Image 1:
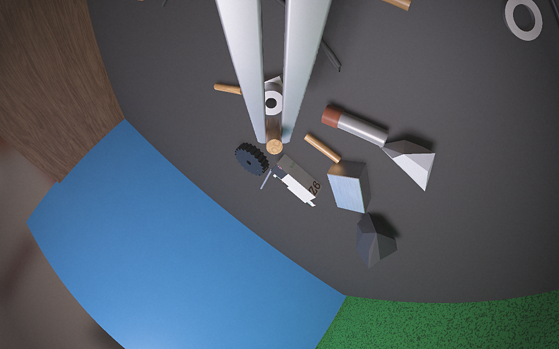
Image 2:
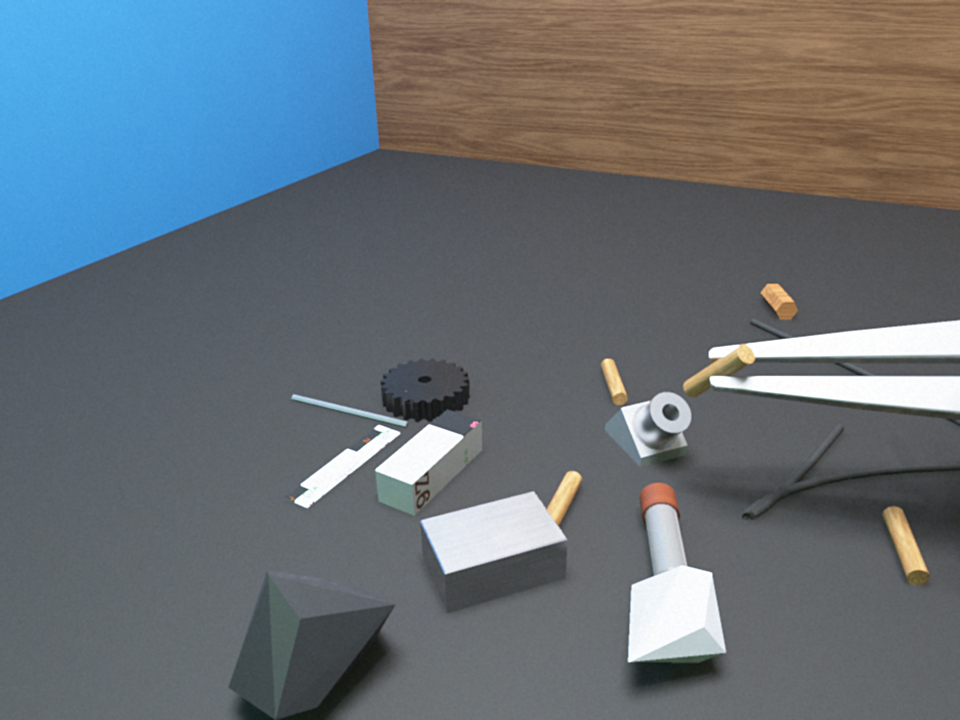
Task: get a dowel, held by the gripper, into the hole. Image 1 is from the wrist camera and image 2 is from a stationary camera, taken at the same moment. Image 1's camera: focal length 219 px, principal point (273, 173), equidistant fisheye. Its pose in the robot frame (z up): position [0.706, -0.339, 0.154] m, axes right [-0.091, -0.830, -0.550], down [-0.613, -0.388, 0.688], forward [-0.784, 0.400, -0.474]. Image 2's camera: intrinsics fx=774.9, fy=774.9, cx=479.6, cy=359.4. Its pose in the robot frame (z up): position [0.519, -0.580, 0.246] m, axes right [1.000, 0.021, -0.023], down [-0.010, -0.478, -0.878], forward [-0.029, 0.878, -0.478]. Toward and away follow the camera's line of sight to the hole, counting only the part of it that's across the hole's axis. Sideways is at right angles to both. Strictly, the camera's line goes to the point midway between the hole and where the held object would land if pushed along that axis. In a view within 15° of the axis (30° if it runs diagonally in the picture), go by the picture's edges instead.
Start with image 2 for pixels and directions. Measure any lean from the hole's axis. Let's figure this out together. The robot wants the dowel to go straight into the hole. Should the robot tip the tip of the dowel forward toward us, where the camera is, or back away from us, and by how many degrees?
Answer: Back away from us, 5 degrees.
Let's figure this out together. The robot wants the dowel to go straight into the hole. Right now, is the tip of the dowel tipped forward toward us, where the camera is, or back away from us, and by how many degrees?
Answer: Forward toward us, 5 degrees.
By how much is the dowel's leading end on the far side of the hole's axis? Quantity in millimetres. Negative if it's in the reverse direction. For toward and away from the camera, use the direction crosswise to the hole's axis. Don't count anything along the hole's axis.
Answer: -3.2
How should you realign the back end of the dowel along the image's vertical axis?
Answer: Tilt it up
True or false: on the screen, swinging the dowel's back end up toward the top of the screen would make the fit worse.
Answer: False
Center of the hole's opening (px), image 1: (271, 103)
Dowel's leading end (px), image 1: (272, 123)
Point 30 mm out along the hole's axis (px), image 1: (271, 117)
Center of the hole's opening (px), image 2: (670, 412)
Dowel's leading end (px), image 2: (691, 388)
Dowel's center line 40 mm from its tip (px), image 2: (744, 355)
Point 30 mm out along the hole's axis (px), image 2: (697, 389)
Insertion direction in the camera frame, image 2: [-0.20, 0.43, 0.88]
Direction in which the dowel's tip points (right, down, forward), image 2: [-0.32, 0.39, 0.86]
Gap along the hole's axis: 31.3 mm
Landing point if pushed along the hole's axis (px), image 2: (664, 413)
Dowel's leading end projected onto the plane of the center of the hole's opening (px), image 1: (272, 107)
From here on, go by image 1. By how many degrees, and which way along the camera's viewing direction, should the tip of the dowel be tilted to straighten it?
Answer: 7° toward the camera
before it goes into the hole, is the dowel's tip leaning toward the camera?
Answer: no
